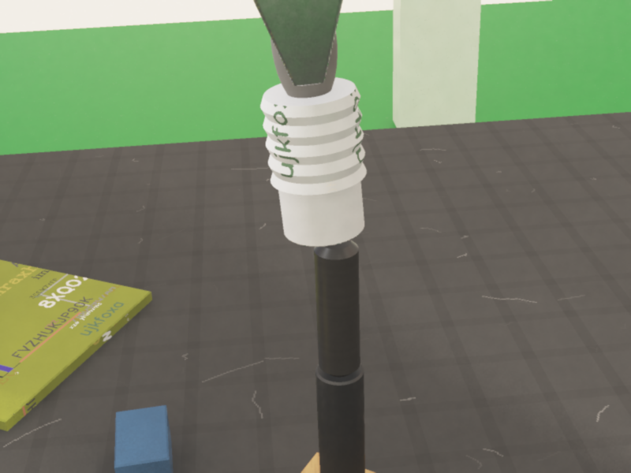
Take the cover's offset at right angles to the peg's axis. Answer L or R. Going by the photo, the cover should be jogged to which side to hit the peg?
R
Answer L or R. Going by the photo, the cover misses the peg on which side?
L
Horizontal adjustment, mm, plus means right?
3.0 mm
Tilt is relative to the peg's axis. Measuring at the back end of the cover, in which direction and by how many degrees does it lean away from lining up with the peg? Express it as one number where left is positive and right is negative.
+4°
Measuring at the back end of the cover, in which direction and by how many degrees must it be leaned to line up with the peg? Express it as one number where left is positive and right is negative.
-4°
